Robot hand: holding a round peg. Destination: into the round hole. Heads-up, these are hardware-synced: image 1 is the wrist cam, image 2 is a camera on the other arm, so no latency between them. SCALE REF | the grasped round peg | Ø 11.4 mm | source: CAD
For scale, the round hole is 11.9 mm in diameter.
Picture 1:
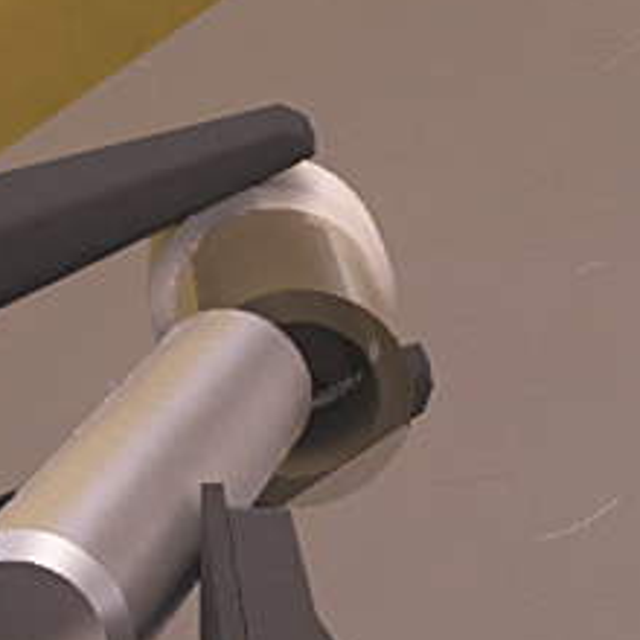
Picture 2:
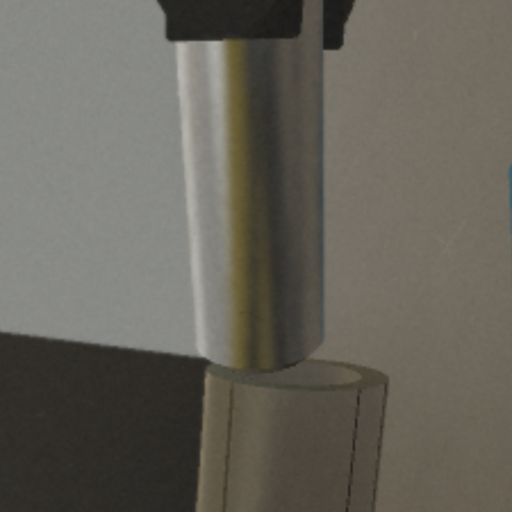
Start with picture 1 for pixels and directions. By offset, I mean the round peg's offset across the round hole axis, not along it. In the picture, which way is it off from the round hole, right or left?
left
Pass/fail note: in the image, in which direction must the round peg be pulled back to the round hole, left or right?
Right
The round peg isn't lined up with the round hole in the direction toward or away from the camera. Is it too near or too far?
Too near
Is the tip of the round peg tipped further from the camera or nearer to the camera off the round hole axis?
Further
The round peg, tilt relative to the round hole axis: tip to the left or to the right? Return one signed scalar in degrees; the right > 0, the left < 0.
19
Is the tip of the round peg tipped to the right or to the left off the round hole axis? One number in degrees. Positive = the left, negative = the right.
-19
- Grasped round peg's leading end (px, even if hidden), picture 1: (236, 381)
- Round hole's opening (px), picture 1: (296, 400)
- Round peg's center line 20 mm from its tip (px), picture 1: (146, 492)
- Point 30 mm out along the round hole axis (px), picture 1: (346, 600)
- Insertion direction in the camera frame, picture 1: [0.01, -0.26, 0.97]
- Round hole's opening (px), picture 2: (296, 372)
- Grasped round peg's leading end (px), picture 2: (259, 349)
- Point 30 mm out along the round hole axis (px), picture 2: (324, 34)
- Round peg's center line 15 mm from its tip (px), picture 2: (254, 193)
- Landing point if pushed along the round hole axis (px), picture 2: (257, 378)
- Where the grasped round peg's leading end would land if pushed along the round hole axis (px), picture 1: (233, 366)
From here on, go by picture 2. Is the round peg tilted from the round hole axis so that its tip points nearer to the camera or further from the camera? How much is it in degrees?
20° further
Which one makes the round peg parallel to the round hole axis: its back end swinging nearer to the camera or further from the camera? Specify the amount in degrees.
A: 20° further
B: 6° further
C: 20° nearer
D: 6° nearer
A
